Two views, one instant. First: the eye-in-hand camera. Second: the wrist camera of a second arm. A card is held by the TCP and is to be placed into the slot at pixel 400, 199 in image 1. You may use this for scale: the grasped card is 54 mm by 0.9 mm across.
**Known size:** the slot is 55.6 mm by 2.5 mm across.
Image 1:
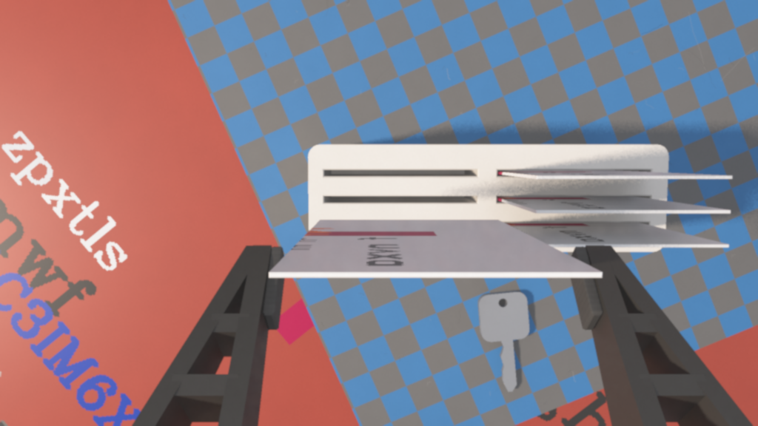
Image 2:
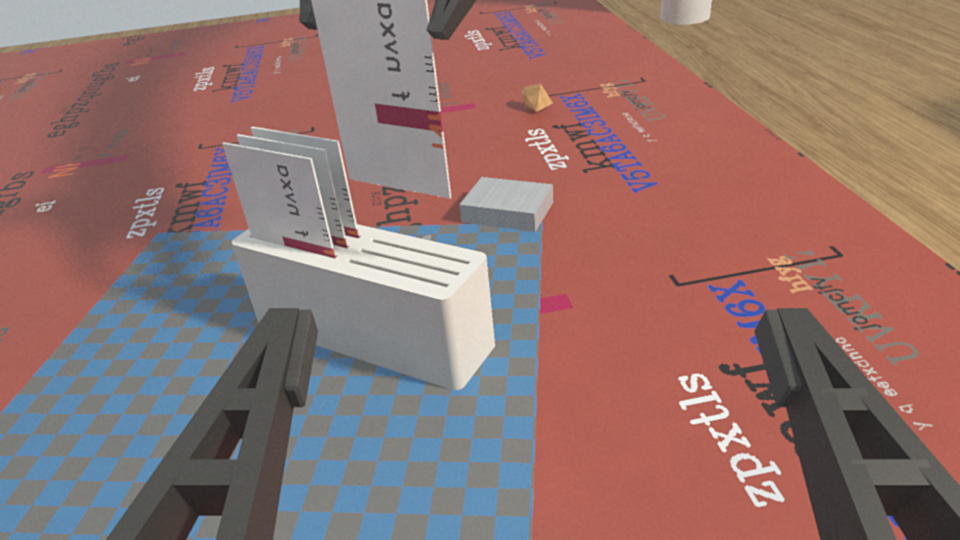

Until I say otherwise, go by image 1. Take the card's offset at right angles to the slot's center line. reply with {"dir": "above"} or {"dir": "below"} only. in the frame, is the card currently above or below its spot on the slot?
{"dir": "below"}
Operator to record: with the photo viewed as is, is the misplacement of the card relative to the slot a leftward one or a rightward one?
Rightward
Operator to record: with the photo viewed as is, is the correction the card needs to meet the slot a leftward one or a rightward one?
Leftward
